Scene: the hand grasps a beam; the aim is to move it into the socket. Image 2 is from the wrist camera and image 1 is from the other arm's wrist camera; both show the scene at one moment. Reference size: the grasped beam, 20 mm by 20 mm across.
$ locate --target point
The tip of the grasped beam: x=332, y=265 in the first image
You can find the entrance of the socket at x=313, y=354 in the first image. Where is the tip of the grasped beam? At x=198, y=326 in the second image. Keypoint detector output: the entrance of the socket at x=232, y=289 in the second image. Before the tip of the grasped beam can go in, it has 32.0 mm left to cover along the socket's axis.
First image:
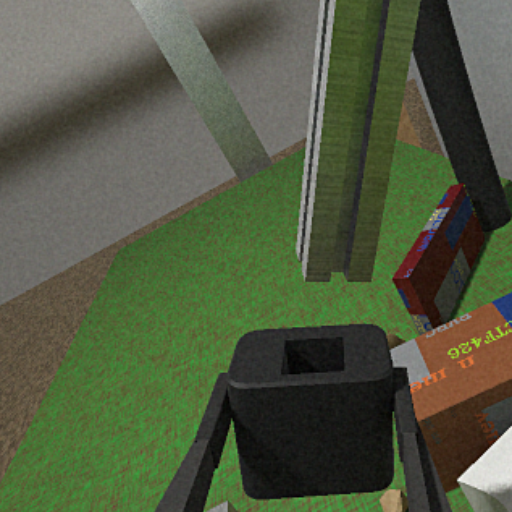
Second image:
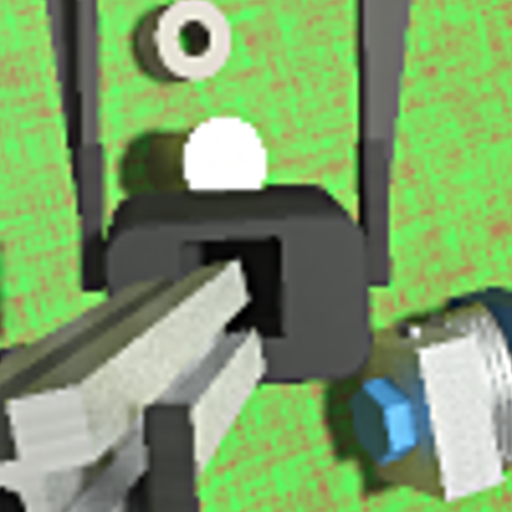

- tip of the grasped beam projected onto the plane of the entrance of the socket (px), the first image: x=336, y=353
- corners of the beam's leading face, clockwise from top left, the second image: x=132, y=283, x=238, y=259, x=265, y=369, x=158, y=392

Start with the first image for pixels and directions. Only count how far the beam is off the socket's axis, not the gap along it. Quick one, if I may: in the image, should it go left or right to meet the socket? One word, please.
left

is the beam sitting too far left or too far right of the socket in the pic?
too far right

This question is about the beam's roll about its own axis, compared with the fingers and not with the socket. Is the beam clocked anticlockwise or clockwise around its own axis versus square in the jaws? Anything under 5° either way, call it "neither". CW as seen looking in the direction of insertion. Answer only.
anticlockwise
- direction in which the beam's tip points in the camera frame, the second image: [0.17, 0.07, 0.98]

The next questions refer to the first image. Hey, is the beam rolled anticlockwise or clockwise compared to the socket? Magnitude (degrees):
11° anticlockwise
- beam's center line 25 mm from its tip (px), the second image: x=176, y=346
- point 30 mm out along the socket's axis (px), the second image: x=240, y=321
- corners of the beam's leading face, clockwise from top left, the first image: x=296, y=250, x=355, y=251, x=371, y=281, x=305, y=281
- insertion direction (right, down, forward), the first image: [0.04, 0.93, 0.36]

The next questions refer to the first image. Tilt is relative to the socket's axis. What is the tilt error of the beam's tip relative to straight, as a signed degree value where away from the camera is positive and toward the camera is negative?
+5°

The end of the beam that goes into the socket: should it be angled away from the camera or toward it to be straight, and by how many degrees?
Toward the camera, 5°
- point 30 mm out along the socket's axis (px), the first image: x=307, y=272
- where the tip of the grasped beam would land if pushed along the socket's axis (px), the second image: x=194, y=292

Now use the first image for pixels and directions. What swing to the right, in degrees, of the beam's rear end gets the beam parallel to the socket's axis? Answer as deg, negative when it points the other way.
-9

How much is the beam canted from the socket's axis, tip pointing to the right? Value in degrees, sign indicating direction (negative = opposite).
-9
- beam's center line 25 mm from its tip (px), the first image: x=342, y=189
